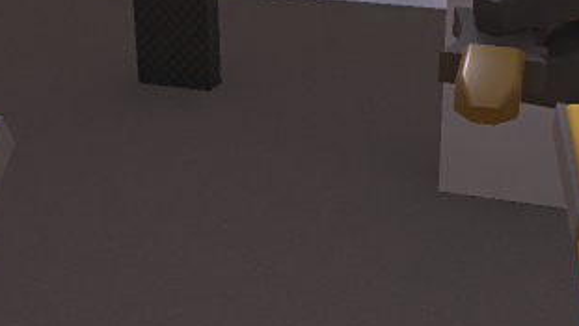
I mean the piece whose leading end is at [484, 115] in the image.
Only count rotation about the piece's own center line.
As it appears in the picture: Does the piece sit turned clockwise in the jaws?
Yes

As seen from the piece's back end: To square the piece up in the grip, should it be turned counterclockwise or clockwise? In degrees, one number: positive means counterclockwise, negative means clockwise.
-8

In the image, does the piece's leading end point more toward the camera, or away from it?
Toward

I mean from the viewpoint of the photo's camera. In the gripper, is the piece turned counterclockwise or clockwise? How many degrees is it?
8° clockwise
